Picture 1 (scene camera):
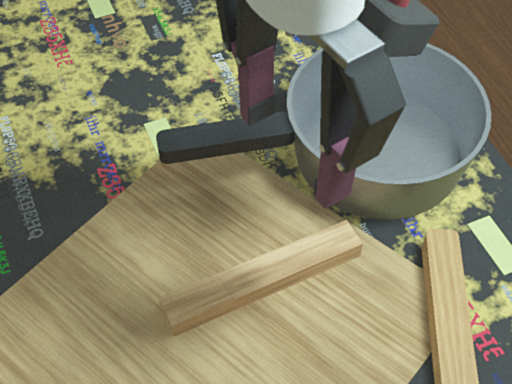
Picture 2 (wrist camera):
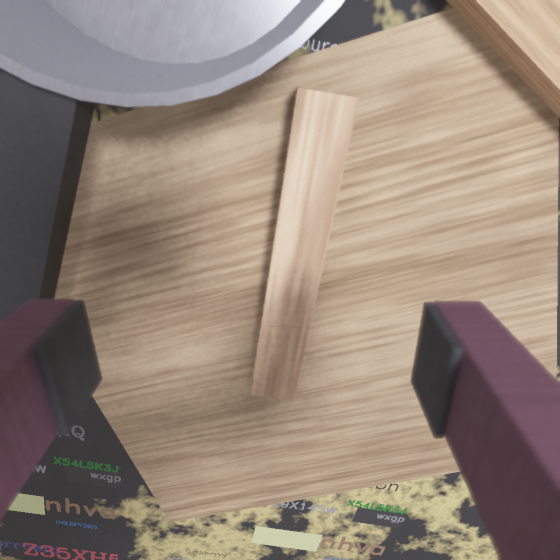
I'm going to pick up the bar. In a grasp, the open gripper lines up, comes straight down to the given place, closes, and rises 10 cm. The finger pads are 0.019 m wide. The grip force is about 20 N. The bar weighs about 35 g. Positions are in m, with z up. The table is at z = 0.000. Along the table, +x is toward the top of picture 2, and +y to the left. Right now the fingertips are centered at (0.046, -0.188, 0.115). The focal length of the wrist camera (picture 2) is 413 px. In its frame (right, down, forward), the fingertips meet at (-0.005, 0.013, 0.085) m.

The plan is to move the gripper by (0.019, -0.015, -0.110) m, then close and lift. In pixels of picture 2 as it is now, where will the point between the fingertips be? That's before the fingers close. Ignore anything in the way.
(306, 156)

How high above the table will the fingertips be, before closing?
0.005 m

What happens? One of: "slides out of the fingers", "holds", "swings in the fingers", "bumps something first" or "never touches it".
holds

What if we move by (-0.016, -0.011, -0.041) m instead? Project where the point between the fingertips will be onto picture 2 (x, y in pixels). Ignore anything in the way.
(300, 309)

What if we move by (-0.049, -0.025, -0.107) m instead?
(324, 301)
